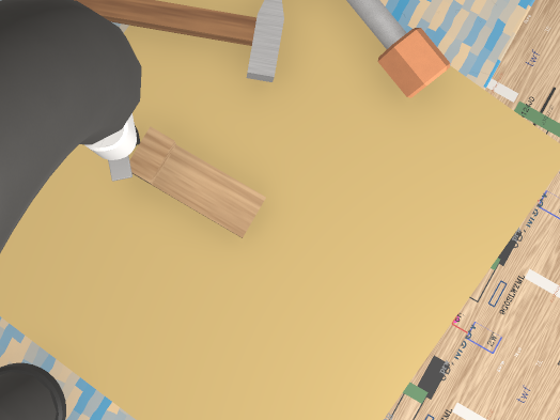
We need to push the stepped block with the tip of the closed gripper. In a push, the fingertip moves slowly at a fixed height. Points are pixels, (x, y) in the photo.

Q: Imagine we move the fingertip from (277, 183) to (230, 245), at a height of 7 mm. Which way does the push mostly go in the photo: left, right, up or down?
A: down

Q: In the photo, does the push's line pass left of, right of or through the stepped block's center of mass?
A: Right of it

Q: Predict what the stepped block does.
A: It slides, and turns clockwise by about 40° (seen from above).
